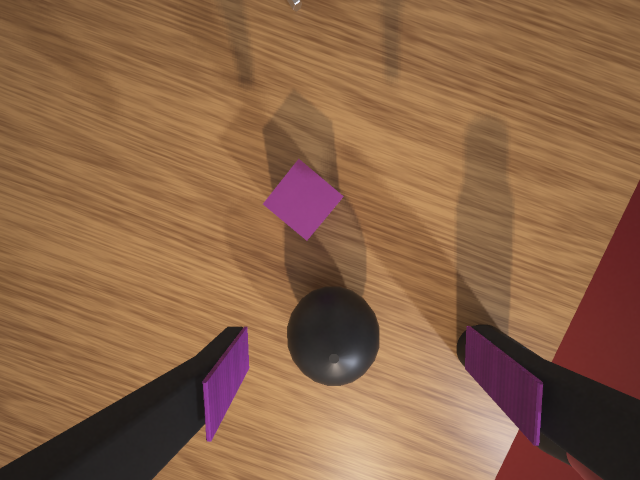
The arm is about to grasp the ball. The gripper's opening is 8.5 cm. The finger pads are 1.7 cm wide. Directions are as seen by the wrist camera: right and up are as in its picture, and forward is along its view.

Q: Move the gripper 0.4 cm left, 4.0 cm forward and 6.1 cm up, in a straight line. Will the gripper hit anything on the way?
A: No

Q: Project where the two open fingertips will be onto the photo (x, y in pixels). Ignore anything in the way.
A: [261, 208] and [415, 205]

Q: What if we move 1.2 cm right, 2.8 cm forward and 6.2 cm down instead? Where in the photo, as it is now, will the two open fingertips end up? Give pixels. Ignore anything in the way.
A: [288, 445] and [457, 448]

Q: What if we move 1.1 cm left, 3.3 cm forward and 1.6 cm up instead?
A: [245, 290] and [407, 289]

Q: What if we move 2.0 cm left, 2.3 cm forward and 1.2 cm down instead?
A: [221, 352] and [396, 352]

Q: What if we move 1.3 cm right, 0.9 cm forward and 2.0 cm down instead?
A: [284, 383] and [484, 384]

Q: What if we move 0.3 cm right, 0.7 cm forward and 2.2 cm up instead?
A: [259, 288] and [462, 287]

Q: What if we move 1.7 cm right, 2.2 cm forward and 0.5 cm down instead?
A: [296, 337] and [474, 337]

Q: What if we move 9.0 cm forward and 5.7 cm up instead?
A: [282, 221] and [395, 219]
